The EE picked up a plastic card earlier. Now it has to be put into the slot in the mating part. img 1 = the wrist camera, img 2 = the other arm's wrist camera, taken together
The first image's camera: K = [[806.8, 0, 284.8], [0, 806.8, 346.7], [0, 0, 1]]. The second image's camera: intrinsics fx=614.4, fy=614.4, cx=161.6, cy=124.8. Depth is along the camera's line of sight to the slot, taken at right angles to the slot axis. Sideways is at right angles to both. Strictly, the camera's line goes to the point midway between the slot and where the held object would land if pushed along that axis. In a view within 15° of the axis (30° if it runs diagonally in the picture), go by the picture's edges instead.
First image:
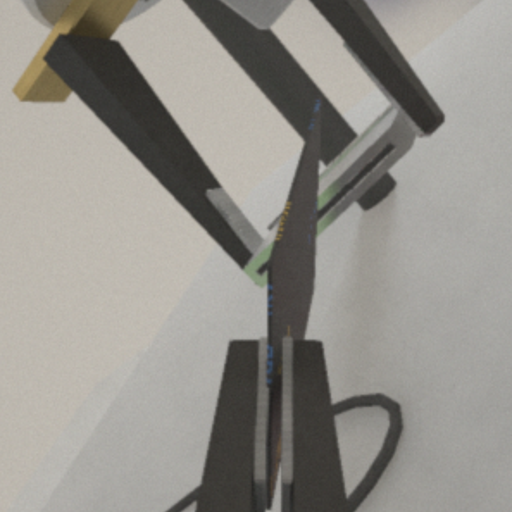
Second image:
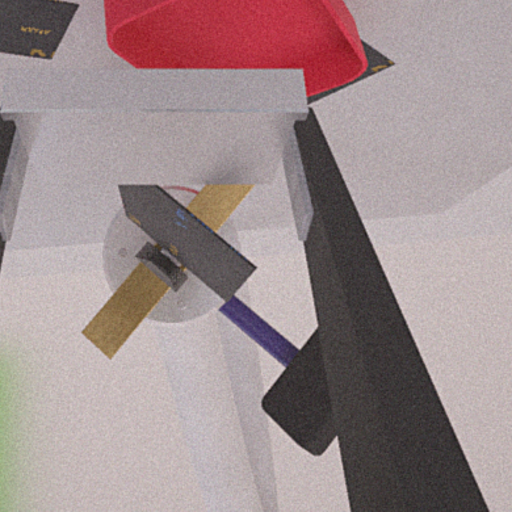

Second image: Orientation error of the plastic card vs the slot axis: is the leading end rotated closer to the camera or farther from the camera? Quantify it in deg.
Closer, 8°
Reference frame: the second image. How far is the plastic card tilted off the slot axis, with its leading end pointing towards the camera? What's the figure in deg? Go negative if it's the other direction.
+8
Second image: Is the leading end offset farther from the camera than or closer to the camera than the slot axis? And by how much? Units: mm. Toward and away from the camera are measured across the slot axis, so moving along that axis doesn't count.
Closer, 4.9 mm
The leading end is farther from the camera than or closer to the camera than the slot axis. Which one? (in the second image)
Closer
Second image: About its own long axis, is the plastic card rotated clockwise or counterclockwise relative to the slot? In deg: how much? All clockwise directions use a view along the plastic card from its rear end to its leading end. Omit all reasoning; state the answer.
Counterclockwise, 41°
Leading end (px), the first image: (316, 198)
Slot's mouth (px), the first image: (321, 213)
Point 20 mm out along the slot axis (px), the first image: (306, 239)
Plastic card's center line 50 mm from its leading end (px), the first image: (293, 296)
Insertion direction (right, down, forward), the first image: [0.24, -0.48, 0.85]
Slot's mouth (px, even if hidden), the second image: (155, 170)
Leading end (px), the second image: (180, 204)
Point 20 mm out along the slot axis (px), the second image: (156, 200)
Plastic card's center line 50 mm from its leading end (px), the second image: (177, 240)
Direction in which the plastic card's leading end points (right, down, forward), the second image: [-0.01, -0.37, -0.93]
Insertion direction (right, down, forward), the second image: [0.00, -0.50, -0.87]
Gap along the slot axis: 11.5 mm
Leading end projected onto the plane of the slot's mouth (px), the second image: (181, 187)
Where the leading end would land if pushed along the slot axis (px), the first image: (325, 184)
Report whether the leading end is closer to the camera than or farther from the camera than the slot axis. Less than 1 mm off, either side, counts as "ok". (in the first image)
Closer
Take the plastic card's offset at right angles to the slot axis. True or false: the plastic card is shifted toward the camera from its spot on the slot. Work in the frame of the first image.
True
